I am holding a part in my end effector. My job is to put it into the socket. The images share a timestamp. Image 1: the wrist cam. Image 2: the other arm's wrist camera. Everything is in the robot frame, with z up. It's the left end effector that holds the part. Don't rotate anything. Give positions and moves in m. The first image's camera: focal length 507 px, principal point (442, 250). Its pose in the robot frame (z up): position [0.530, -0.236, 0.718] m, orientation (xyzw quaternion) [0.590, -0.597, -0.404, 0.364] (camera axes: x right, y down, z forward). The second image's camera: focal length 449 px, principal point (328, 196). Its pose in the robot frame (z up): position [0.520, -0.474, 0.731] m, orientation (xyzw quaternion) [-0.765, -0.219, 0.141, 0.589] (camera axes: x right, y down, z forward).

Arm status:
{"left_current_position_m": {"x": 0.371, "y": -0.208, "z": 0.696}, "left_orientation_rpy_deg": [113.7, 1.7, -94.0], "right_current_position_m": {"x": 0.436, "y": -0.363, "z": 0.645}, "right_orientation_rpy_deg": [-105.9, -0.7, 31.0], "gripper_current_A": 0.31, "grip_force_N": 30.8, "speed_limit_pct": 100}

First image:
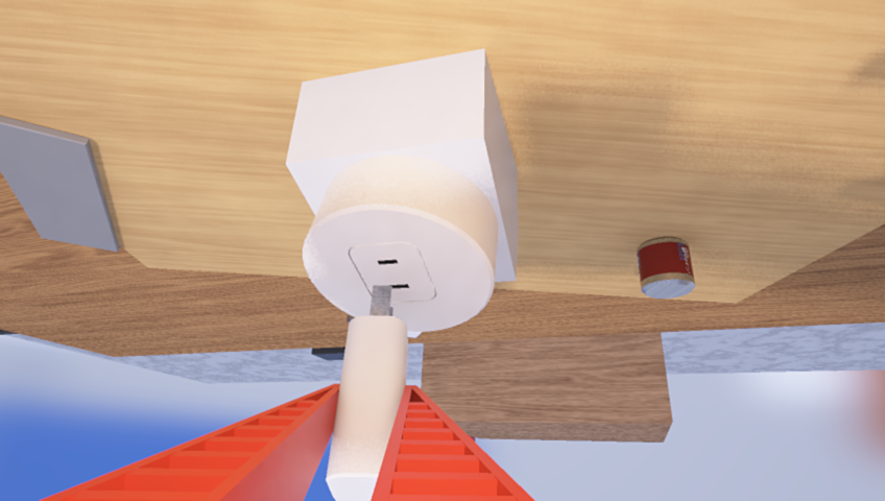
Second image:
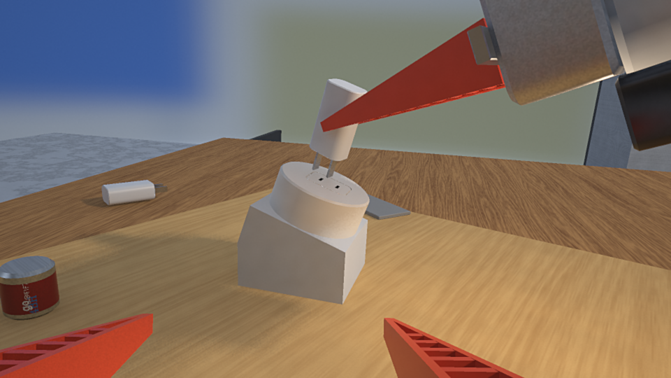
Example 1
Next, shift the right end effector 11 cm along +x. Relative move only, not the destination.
{"x": 0.110, "y": 0.000, "z": 0.000}
